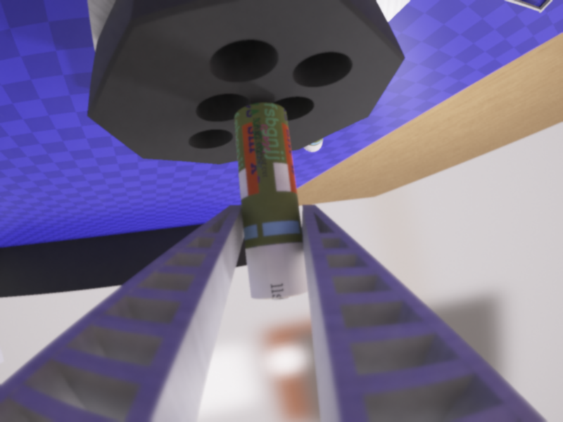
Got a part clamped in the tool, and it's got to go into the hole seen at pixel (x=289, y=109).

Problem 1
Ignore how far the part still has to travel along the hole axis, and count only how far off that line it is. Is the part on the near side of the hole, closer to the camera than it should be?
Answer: Yes
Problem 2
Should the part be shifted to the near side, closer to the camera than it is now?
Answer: No
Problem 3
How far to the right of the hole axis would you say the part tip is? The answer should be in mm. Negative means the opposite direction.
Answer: -12
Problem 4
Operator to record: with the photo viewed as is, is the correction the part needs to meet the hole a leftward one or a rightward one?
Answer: Rightward
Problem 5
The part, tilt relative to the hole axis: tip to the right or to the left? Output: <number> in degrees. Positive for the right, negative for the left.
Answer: 4.0
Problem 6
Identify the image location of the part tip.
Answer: [260, 115]
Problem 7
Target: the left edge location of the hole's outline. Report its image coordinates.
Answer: [264, 114]
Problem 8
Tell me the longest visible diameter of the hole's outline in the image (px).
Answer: 51 px
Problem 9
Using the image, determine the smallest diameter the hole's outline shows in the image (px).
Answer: 23 px
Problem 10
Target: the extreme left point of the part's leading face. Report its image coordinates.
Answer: [235, 119]
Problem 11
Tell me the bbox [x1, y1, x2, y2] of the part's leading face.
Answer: [234, 101, 286, 127]
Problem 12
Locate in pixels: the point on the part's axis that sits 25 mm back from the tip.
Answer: [266, 173]
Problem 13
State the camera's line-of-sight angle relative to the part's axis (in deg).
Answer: 60.6°
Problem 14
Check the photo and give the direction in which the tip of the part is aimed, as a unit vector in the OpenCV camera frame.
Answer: [-0.12, -0.97, 0.19]
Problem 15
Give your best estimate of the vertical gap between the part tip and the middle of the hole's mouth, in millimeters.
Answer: 3 mm
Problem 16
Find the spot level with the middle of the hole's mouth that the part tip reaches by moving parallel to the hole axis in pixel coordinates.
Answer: [259, 108]
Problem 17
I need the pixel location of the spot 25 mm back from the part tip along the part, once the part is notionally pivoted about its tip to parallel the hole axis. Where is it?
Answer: [271, 173]
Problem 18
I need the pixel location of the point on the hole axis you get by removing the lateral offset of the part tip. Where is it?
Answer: [290, 116]
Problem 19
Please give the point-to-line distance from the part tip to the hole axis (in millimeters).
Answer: 14 mm
